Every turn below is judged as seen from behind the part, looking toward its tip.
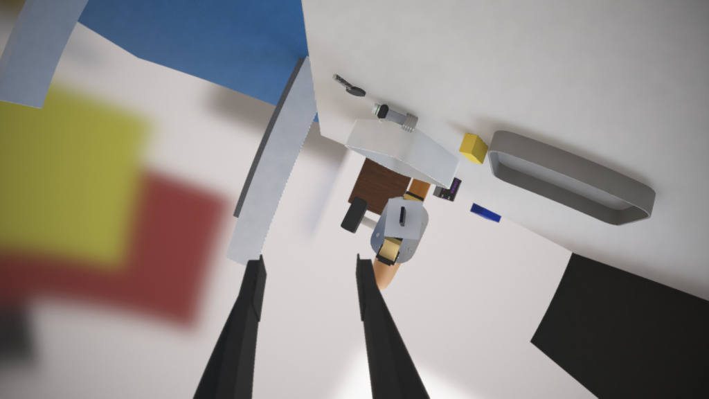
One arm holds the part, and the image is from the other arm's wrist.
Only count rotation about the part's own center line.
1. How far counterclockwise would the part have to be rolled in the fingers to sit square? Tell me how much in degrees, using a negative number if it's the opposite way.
17.7
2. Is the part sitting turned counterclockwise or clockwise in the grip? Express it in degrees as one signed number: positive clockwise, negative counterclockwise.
17.7
